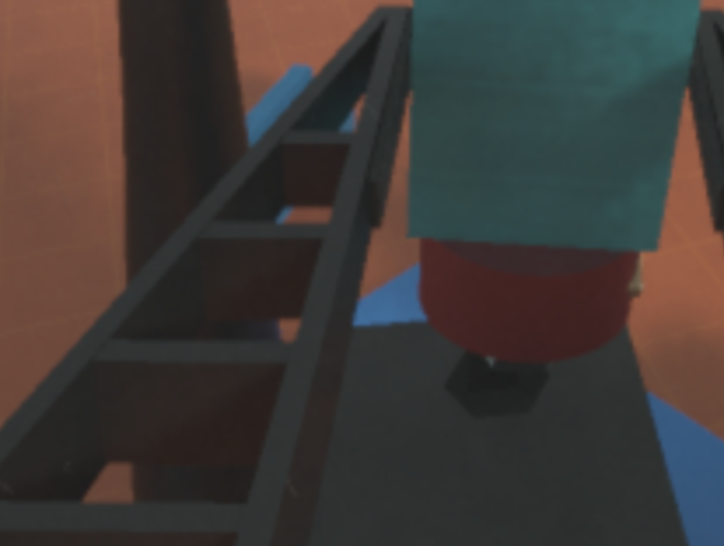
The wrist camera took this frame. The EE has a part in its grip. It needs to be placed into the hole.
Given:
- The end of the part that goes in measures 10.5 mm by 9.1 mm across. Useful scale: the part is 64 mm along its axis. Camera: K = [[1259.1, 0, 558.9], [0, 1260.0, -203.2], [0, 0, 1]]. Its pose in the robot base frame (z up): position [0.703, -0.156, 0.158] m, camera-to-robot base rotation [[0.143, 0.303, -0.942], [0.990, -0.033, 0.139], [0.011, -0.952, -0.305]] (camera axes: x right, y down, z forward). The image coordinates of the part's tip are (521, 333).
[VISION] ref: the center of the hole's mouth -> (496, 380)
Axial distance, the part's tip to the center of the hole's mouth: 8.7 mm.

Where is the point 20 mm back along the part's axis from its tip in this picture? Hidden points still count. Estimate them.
(535, 193)

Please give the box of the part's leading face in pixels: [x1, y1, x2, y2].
[474, 296, 567, 373]

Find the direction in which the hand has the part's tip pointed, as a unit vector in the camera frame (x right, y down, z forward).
[-0.08, 0.86, 0.50]

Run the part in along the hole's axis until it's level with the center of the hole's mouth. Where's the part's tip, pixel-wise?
(521, 403)

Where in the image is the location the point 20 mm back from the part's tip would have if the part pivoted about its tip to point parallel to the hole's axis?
(521, 162)

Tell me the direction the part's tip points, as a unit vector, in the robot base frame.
[-0.22, -0.04, -0.97]

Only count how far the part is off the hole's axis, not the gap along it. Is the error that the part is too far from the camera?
No

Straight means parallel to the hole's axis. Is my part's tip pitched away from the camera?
Yes.

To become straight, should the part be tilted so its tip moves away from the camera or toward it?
It should be tilted so its tip moves toward the camera.

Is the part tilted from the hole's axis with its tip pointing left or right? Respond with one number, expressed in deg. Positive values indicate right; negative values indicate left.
-3

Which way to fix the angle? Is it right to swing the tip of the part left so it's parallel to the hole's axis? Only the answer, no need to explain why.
no

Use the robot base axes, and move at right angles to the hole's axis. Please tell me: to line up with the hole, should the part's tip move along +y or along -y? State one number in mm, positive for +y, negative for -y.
-2.2

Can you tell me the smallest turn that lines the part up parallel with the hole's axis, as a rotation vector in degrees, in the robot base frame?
[2, -13, 0]

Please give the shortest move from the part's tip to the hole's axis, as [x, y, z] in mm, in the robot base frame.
[-3.5, -2.2, 0.0]
